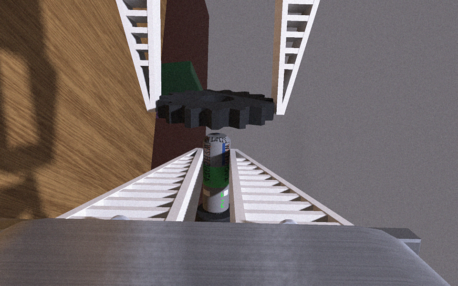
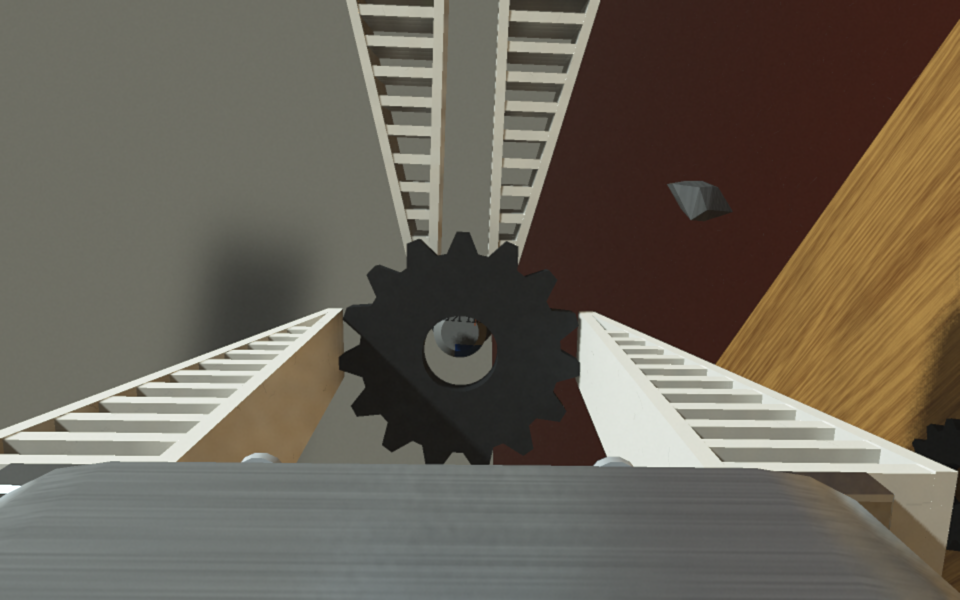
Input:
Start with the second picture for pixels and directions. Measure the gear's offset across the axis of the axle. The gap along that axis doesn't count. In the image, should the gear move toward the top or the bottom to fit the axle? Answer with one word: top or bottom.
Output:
top
